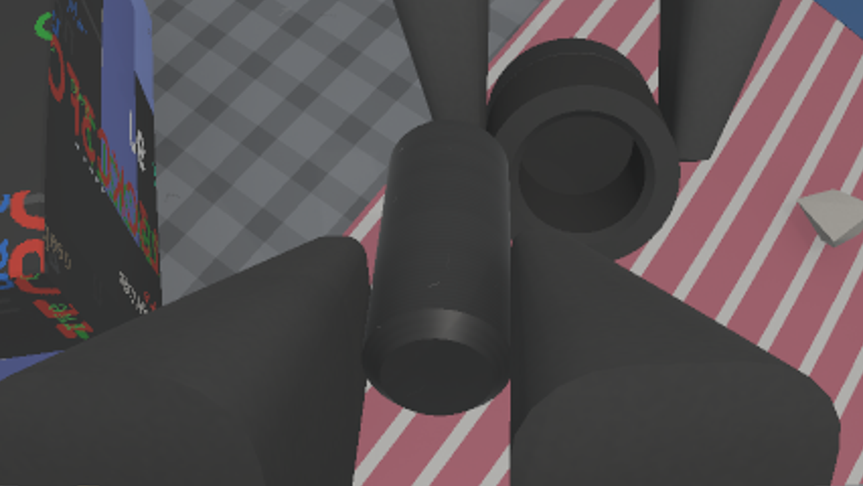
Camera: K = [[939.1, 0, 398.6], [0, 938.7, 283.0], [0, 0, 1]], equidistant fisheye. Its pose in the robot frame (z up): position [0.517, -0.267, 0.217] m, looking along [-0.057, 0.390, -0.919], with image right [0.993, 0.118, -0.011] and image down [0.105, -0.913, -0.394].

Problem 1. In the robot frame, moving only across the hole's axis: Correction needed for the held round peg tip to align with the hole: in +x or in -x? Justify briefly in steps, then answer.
Move right ≈ 17.4 mm, along [0.99, 0.09, 0.12]
Move away from the camera ≈ 3.8 mm, along [0.15, -0.59, -0.79]
x: 17.4 × 0.99 + 3.8 × 0.15 = 17.8 mm
=> +x

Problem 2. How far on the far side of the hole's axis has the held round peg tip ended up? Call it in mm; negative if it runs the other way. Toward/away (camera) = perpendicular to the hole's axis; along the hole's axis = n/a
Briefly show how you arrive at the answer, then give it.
Tip at [449, 161], hole at [583, 179]
Gap along the axis ≈ 1.3 mm
Pushed straight in, it lands at [449, 157]
Its miss has a component of 26.5 px towards the camera
Scale that way ≈ 7.0 px/mm
Offset = 26.5 / 7.0 = 3.8 mm
=> -3.8

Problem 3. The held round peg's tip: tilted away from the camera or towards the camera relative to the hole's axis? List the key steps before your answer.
If it were straight, the held round peg would be seen about 23° from end-on
It's seen about 34° from end-on
Its rear end leans 34 - 23 = 11° away from the camera, so its tip points towards the camera
=> towards

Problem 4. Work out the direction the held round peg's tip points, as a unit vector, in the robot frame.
[-0.04, 0.90, -0.42]

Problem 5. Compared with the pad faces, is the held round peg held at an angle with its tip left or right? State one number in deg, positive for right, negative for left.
0

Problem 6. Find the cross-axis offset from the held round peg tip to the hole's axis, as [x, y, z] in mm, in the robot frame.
[17.8, -0.6, -0.9]
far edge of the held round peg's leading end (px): [452, 196]
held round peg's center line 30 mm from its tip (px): [440, 322]
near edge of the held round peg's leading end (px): [445, 124]
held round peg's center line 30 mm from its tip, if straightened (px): [434, 274]
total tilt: 12°
